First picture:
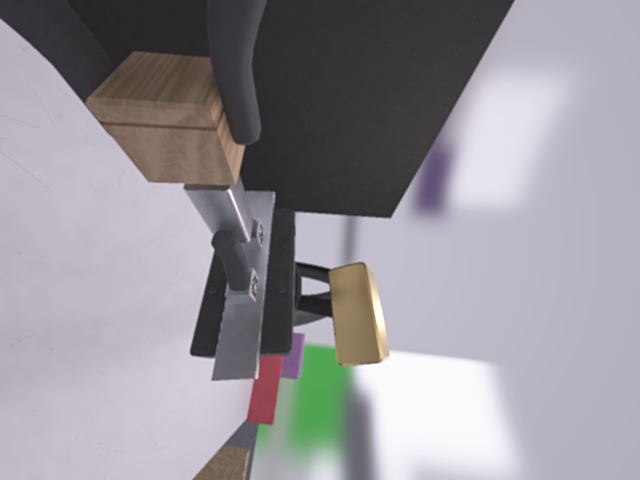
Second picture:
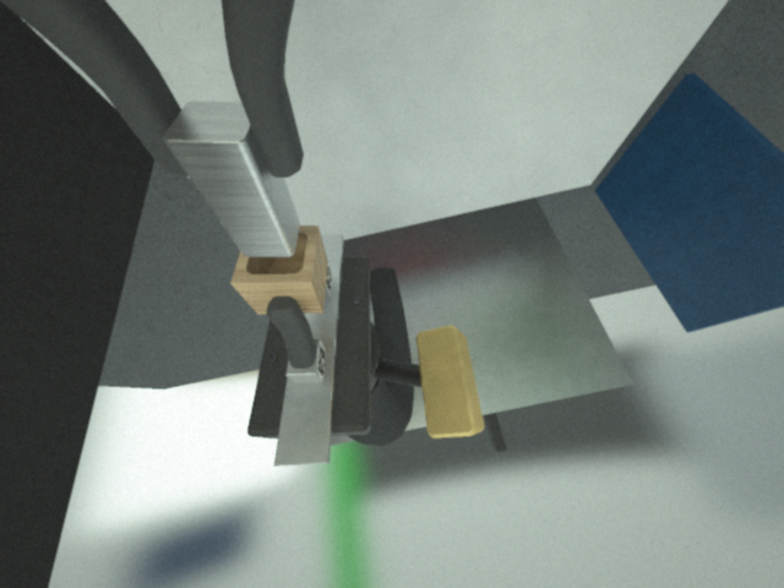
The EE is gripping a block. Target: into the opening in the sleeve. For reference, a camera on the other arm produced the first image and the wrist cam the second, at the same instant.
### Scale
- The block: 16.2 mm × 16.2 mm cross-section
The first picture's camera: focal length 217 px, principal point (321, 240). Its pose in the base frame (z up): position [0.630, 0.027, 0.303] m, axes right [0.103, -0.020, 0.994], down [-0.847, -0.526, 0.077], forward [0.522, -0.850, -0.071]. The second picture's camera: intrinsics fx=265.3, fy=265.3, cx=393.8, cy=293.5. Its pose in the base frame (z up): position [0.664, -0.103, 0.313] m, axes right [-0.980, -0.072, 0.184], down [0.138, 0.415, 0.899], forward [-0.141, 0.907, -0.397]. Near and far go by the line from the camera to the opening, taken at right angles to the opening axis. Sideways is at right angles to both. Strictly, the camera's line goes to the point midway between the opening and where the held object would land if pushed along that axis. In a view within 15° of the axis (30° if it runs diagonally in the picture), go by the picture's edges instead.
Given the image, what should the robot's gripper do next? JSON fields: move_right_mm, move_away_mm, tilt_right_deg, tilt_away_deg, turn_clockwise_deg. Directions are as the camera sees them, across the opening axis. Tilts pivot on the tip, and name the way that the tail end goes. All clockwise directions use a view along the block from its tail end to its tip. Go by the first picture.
{"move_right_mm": 0.2, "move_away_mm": 0.7, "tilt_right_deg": 0, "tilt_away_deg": 0, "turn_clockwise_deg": 0}

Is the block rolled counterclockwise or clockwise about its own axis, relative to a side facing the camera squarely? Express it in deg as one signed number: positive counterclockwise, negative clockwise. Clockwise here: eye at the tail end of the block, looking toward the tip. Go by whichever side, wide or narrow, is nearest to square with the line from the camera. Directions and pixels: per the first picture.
28

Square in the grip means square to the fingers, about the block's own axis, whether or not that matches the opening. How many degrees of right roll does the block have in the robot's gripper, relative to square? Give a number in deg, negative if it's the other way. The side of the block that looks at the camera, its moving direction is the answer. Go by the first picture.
0
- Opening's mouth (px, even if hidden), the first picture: (203, 156)
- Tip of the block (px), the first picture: (210, 174)
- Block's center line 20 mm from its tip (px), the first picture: (226, 209)
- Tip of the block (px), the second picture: (272, 238)
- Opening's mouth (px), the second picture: (278, 252)
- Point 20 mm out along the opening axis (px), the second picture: (255, 208)
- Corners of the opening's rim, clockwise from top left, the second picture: (256, 232), (308, 232), (301, 273), (243, 274)
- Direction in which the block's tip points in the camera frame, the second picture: [-0.05, 0.51, 0.86]
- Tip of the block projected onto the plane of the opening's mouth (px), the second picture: (279, 252)
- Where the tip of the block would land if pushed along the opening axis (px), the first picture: (202, 157)
